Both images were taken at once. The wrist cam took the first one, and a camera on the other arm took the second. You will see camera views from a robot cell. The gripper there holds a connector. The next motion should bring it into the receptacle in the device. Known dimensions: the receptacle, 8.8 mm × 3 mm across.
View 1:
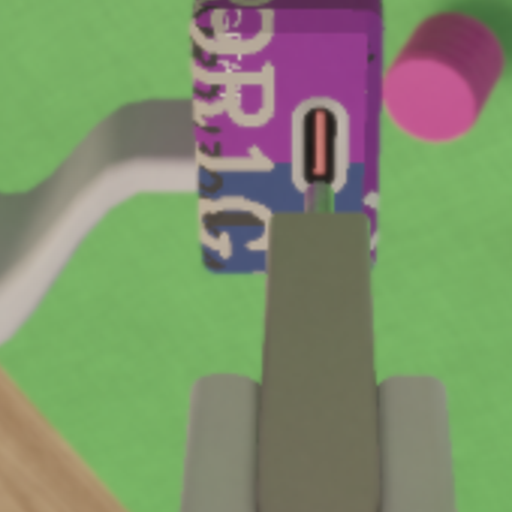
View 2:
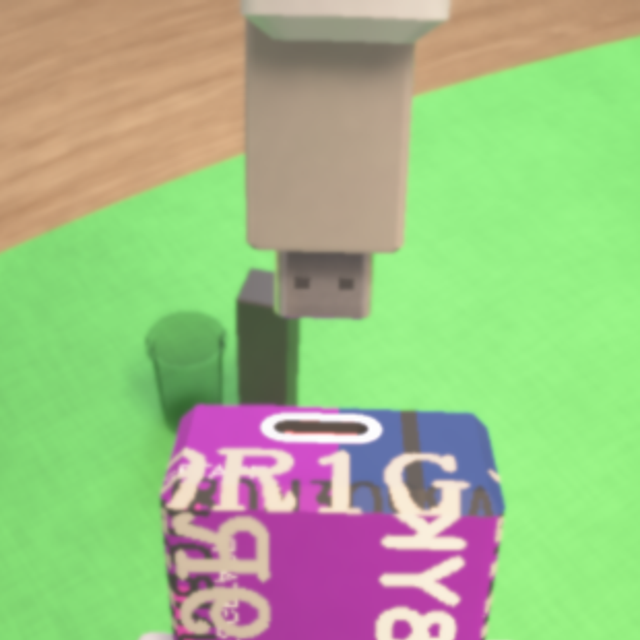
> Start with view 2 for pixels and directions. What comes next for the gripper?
It's lined up and straight, so push it straight in.
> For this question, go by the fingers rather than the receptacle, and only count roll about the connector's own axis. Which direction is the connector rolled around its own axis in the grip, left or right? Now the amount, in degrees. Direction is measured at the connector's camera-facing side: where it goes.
0°
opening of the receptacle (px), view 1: [319, 147]
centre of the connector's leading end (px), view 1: [319, 220]
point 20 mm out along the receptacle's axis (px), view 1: [318, 284]
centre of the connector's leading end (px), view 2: [323, 314]
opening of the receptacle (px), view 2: [321, 428]
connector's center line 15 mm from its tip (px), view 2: [327, 144]
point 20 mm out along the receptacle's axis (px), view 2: [326, 217]
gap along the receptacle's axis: 11.2 mm
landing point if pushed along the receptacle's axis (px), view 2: [321, 428]
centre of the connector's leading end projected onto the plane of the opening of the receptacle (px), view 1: [319, 147]
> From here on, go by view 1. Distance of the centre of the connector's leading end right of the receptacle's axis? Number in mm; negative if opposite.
0.0
